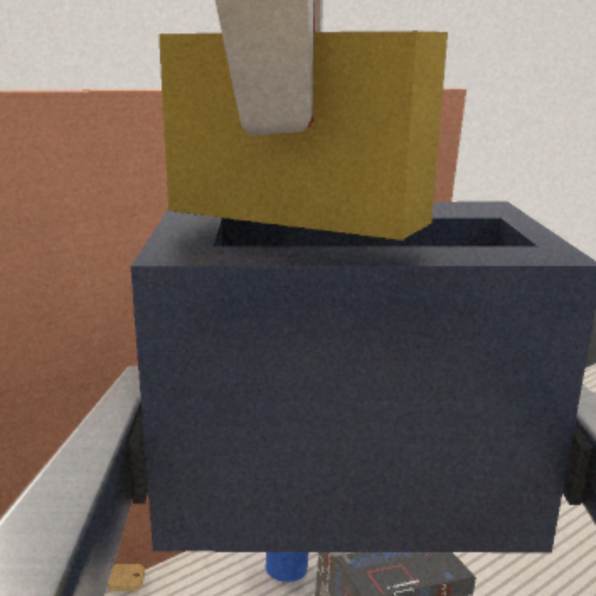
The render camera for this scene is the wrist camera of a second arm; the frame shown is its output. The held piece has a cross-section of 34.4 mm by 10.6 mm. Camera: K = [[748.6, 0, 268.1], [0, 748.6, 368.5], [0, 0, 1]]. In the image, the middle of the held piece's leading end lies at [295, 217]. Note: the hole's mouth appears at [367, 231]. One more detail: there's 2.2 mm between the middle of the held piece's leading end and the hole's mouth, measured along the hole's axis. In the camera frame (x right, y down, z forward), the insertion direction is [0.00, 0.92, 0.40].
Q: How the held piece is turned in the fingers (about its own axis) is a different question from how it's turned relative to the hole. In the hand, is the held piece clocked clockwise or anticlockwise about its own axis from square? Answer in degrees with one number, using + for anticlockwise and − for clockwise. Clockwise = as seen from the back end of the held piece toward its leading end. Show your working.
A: Across its leading end, its midline runs from [190, 204] to [417, 231]
Square in the fingers, that would run from [169, 214] to [425, 219]
So it's rolled about 24° clockwise
Final answer: -24
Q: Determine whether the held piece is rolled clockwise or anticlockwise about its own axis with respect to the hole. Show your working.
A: Across its leading end, its midline runs from [190, 204] to [417, 231]
Matched to the hole, that would run from [167, 217] to [423, 216]
So it's rolled about 30° clockwise
Final answer: Clockwise
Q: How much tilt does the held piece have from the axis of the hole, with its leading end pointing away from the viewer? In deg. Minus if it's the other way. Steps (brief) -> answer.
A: If it were straight, the held piece would be seen about 78° from end-on
It's seen about 78° from end-on
Its back end leans 78 - 78 = 0°
Final answer: 0
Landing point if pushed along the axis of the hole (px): [295, 233]
